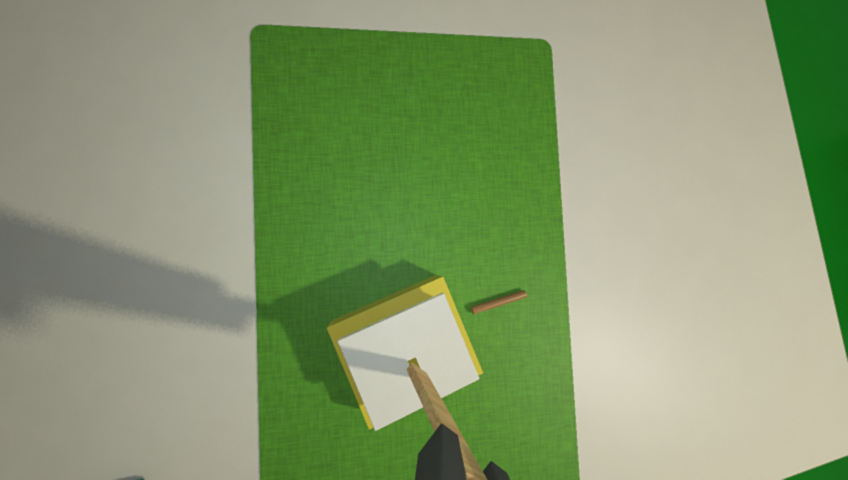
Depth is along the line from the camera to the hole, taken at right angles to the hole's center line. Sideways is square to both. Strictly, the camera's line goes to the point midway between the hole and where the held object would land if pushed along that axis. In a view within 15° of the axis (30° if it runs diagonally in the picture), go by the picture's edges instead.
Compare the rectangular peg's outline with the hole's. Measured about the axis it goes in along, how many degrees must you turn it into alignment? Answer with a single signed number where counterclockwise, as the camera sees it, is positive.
-30 degrees

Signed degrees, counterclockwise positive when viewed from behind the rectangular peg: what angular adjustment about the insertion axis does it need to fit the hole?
-30

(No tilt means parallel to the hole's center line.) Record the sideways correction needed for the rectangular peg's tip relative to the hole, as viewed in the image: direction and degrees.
Right, 4°

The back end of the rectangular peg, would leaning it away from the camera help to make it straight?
No

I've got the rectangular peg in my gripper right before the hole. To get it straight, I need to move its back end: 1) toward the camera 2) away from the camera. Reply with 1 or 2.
1
